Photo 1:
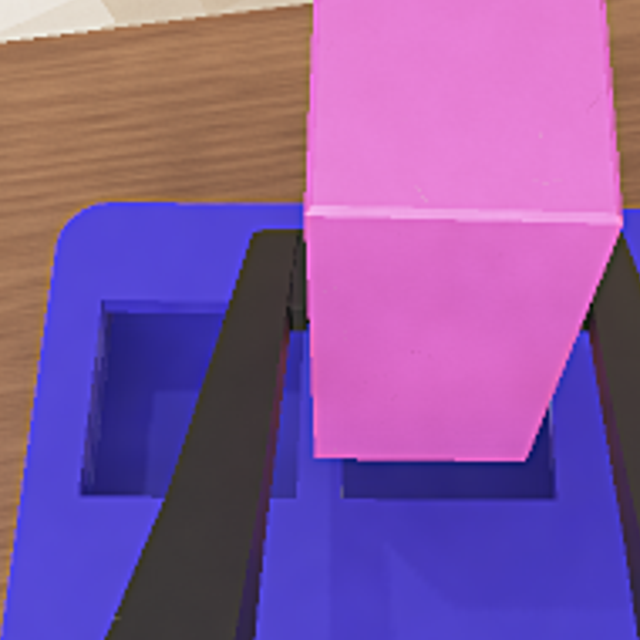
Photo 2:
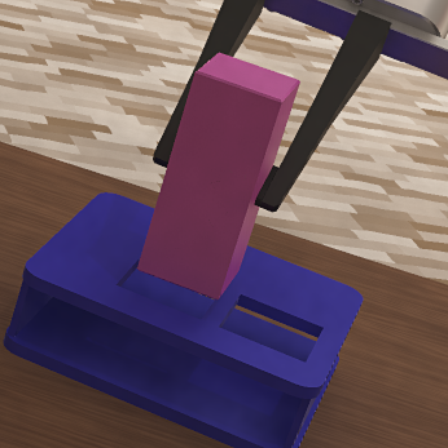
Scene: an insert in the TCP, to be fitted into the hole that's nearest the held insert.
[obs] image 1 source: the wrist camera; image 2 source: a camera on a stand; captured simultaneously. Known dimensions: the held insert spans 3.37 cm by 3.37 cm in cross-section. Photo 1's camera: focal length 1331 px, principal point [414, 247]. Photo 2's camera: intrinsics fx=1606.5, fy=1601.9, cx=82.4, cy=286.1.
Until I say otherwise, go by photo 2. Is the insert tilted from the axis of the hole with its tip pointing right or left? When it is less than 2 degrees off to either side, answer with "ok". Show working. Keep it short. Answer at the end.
Tip at [188, 271]
50 mm back along its center line: [224, 156]
If it were straight, that would be at [227, 158]
The difference has a component of 3.4 px left
At about 2.63 px/mm, that's 3.4 / 2.63 = 1.3 mm
Its top leans asin(1.3 / 50) = 1° that way, so its tip points right
Final answer: ok

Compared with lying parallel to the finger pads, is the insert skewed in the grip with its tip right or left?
Right

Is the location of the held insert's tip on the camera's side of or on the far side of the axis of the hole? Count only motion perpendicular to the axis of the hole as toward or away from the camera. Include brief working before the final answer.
Photo 2: tip at [188, 271], hole at [170, 286]
Photo 1: tip at [420, 364], hole at [447, 398]
Let g be the gap along the axis, d the offset away from photo 2's camera, and s the offset to the right in photo 2
s ≈ 4.7 mm
In photo 2 it looks 7.6 mm out along the axis: 0.91 g + 0.42 d = 7.6
In photo 1 it looks 5.0 mm out along the axis: 0.36 g - 0.9 d - 0.26 s = 5.0
Solving: g = 9.7 mm, d = -3.0 mm
Final answer: Camera's side

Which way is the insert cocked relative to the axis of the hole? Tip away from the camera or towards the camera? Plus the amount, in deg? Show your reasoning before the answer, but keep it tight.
Tip at [188, 271]
50 mm back along its center line: [224, 156]
If it were straight, that would be at [227, 158]
The difference has a component of 0.7 px away from the camera
At about 0.9 px/mm, that's 0.7 / 0.9 = 0.8 mm
Its top leans asin(0.8 / 50) = 1° that way, so its tip points towards the camera
Final answer: Towards, 1 degree
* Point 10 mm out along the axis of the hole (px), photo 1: [450, 376]
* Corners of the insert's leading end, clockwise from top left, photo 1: [326, 275], [512, 279], [519, 458], [320, 454]
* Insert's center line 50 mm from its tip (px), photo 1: [441, 223]
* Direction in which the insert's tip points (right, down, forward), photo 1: [-0.05, 0.45, 0.89]
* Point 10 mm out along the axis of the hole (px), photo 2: [178, 264]
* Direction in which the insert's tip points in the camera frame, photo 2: [-0.24, 0.87, 0.42]
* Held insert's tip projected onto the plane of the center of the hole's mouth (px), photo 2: [181, 292]
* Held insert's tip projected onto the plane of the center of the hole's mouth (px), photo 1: [418, 385]

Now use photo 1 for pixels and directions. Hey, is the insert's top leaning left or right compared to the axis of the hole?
Right

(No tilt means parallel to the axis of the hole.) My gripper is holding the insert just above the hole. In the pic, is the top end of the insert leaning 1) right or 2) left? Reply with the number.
1
